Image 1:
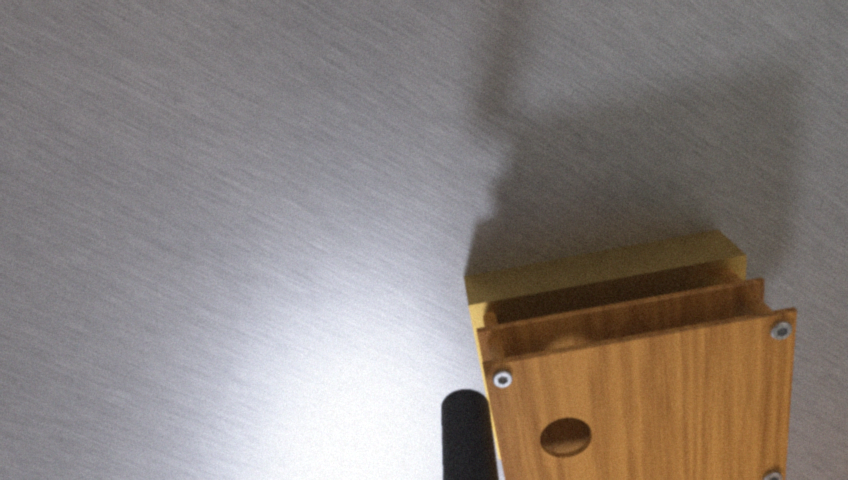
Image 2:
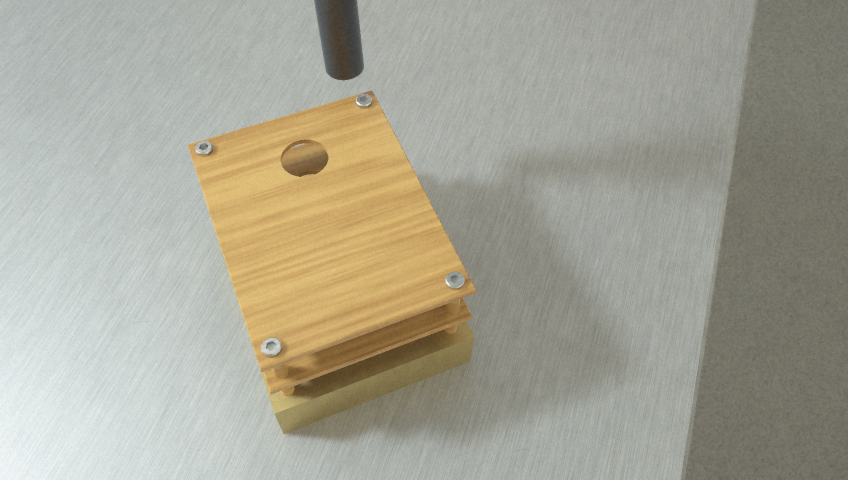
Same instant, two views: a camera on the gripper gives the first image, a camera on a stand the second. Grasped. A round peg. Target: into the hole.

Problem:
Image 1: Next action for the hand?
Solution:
Shift the round peg 29.9 mm to the right and 28.7 mm further from the camera. Then guide it straight in.
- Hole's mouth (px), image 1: [565, 438]
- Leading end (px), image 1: [465, 407]
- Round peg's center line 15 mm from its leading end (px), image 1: [467, 443]
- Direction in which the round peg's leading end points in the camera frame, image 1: [0.01, -0.45, 0.89]
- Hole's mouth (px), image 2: [304, 157]
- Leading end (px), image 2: [344, 66]
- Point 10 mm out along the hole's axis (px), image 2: [301, 140]
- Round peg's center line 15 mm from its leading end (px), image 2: [340, 36]
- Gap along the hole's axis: 8.6 mm
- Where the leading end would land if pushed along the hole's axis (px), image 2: [346, 82]
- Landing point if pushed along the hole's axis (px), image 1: [463, 390]
